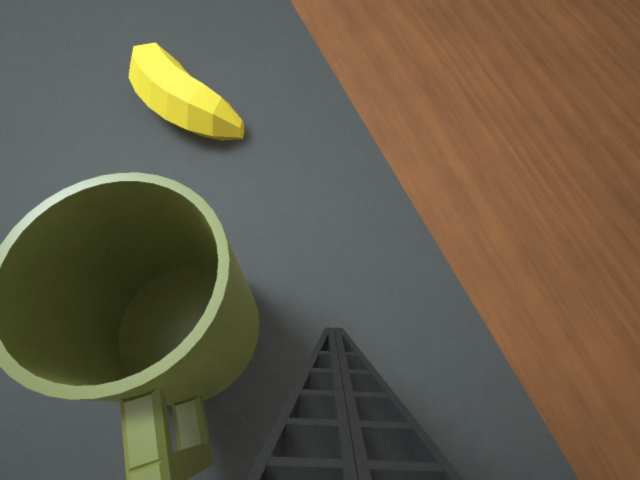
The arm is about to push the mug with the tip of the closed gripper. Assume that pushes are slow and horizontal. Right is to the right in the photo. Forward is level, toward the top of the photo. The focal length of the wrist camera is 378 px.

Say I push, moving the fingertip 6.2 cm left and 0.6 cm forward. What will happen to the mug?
It slides along with almost no turn.

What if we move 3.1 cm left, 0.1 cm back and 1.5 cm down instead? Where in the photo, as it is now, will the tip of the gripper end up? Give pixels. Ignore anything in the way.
(259, 343)

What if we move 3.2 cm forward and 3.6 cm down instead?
(327, 285)

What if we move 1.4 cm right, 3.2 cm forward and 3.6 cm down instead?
(355, 285)

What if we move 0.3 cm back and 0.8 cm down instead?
(332, 346)
